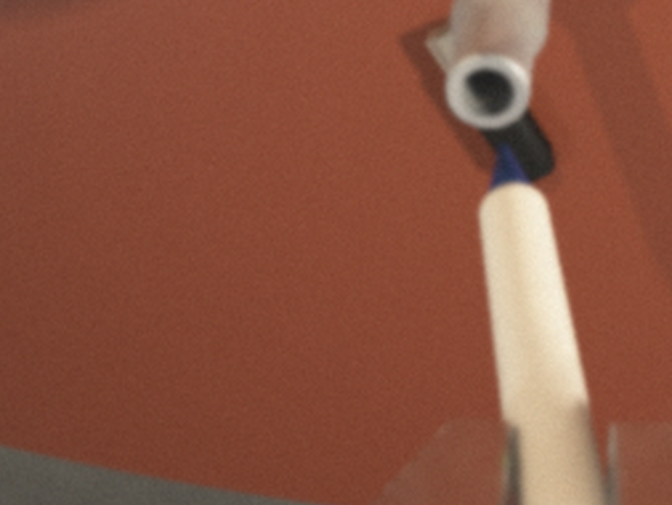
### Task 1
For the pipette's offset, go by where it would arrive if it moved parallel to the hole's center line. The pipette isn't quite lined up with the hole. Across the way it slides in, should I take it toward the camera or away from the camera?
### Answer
toward
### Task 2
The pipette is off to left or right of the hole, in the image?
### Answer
Right
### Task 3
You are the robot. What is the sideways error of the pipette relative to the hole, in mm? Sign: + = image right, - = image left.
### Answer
+3.4 mm
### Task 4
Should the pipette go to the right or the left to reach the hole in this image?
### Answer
The left
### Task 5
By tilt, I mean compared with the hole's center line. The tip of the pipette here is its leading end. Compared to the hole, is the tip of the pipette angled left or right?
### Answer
Left.
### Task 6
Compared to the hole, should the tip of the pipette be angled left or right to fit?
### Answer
Right.
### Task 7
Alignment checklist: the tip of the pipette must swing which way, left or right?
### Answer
right
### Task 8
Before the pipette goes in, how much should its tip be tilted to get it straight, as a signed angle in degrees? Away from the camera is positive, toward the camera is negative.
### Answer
-2°
